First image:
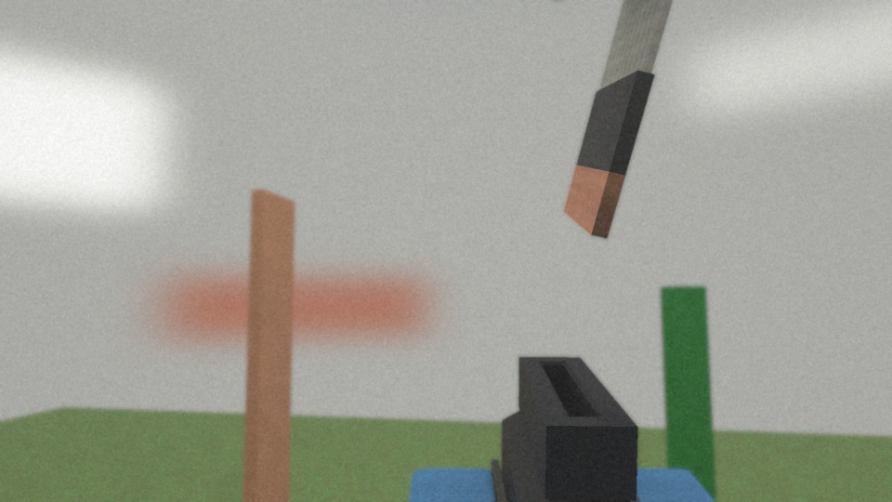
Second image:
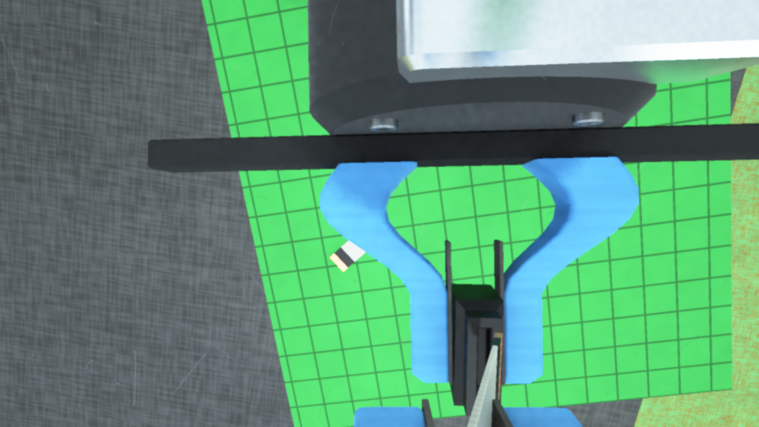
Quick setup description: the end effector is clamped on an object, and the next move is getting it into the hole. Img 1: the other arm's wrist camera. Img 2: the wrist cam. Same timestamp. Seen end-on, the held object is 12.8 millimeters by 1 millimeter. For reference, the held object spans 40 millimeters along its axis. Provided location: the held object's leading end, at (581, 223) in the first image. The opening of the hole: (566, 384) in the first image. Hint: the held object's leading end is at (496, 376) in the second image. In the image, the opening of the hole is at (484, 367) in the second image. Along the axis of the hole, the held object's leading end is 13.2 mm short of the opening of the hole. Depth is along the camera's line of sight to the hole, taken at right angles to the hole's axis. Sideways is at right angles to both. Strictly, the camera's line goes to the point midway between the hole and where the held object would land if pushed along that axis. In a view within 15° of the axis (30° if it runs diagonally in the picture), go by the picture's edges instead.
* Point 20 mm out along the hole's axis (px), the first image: (570, 136)
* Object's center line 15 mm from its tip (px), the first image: (641, 9)
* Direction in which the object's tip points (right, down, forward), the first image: [-0.22, 0.96, 0.20]
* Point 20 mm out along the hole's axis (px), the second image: (506, 424)
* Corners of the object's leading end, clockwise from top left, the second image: (495, 332), (502, 333), (498, 421), (490, 420)
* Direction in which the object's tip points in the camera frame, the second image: [0.29, 0.08, 0.95]
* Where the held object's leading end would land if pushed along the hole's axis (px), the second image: (483, 346)
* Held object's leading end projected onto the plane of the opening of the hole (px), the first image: (578, 400)
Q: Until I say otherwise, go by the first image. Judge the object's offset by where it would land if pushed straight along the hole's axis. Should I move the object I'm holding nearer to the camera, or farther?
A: I should move it farther.
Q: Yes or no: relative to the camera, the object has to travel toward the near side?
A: No
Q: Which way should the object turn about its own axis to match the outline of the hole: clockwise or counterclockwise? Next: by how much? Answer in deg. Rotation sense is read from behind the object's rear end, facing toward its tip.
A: Counterclockwise, 2 deg
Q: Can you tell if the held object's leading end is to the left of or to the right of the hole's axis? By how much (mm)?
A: Right, 1.0 mm
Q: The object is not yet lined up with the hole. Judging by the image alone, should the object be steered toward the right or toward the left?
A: Toward the left
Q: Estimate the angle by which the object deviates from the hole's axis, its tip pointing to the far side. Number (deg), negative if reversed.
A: +5
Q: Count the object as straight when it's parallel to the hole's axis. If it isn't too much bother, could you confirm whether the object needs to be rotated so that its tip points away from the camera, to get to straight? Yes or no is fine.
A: No
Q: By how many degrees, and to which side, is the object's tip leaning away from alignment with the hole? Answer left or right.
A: 14 degrees, left
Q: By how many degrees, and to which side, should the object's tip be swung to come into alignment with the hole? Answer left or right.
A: 14 degrees, right
